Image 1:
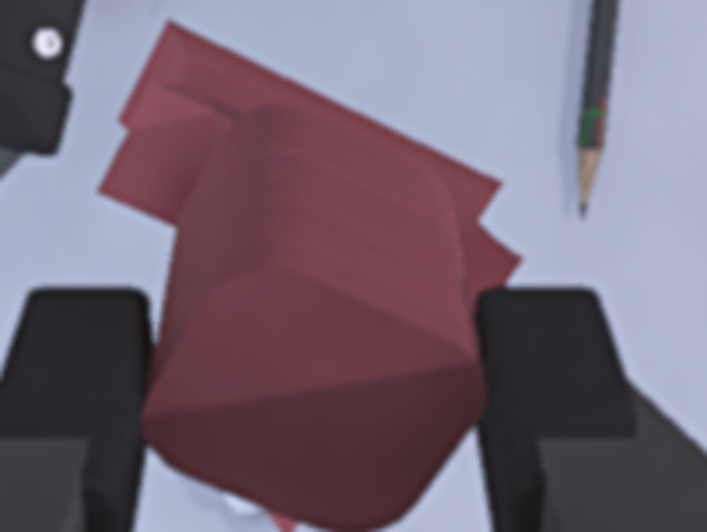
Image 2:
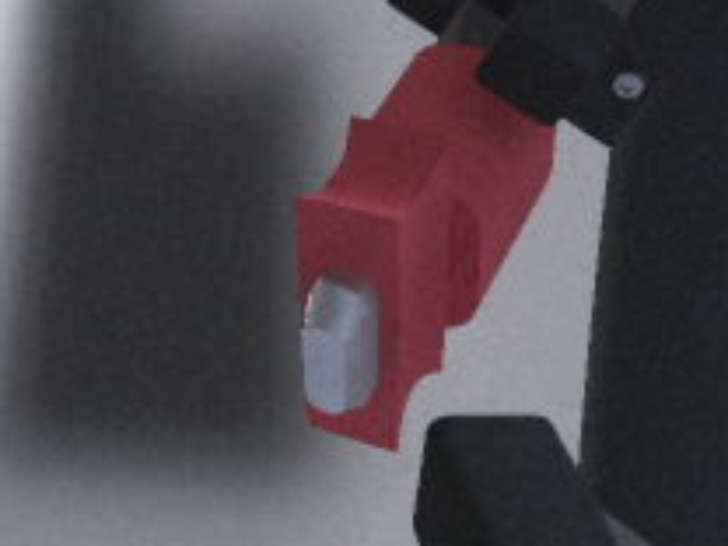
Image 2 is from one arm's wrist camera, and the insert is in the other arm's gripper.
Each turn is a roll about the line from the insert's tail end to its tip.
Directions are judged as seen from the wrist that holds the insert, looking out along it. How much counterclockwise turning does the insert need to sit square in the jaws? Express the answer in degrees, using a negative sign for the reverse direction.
27.7
